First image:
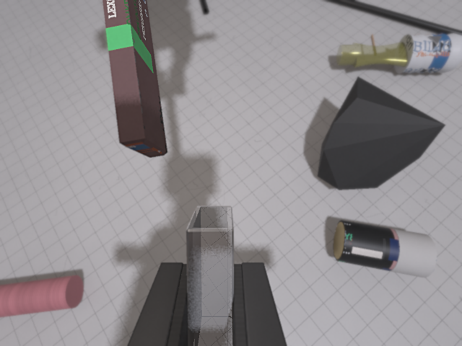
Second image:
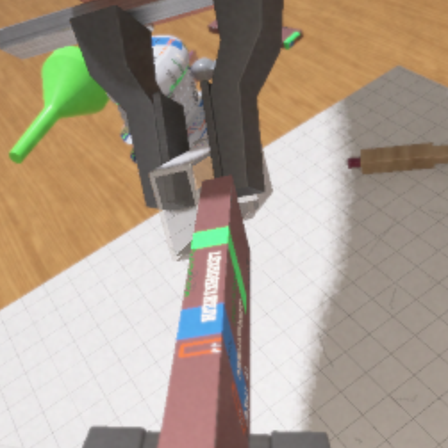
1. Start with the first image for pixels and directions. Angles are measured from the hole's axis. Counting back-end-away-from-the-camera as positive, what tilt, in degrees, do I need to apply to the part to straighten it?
-15.3 degrees
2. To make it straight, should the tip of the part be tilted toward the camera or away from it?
The tip should be tilted 15.3° away from the camera.
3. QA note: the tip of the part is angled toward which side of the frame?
Right
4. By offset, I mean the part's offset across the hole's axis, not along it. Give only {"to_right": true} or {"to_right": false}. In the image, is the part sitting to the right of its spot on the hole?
{"to_right": false}
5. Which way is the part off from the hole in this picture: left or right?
left
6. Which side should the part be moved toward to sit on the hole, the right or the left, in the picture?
right
